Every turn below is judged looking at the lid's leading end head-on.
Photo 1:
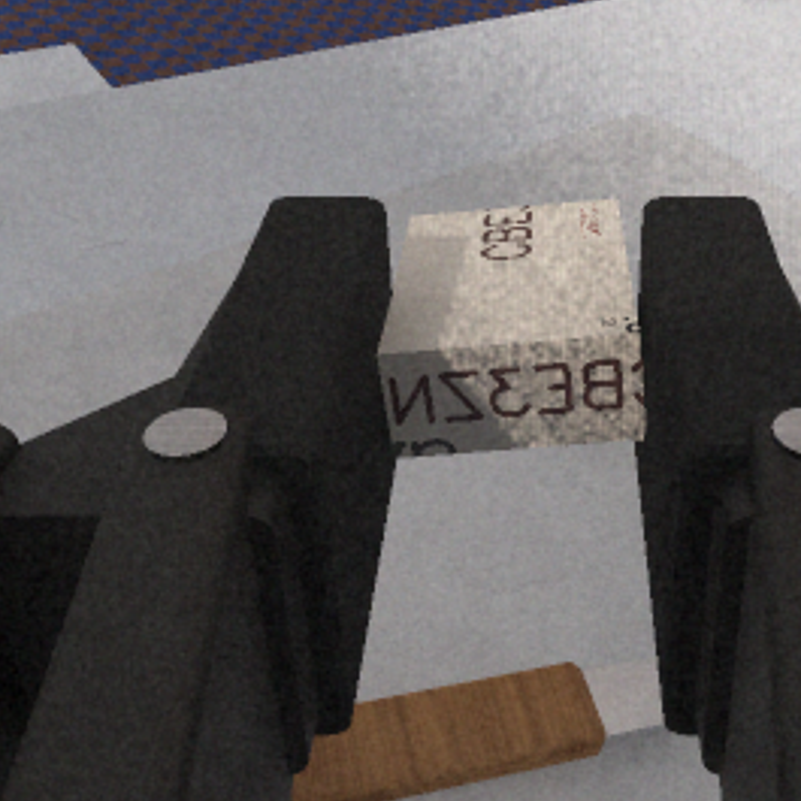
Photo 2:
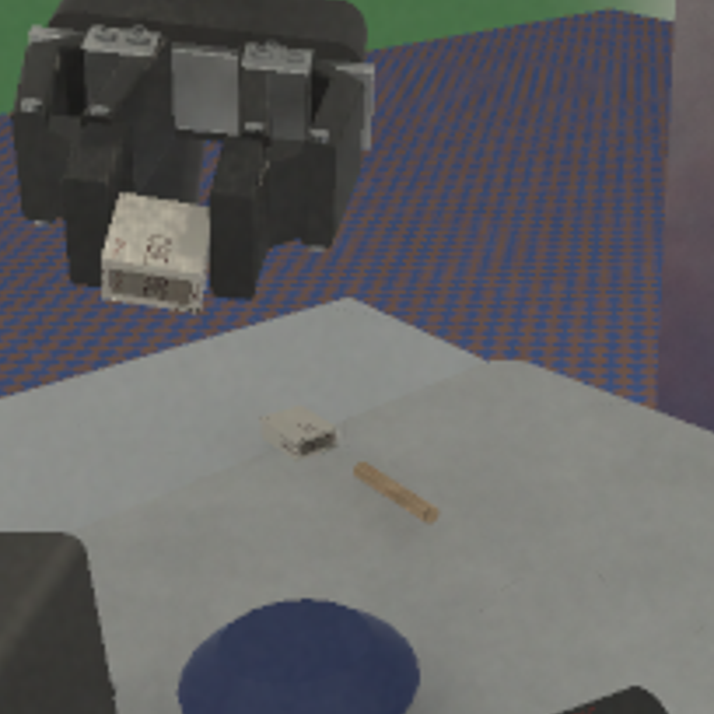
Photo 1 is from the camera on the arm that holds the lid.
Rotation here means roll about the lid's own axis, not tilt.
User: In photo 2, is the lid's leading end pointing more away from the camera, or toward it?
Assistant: toward
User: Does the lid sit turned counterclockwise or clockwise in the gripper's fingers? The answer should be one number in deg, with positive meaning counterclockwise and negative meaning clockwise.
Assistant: -5
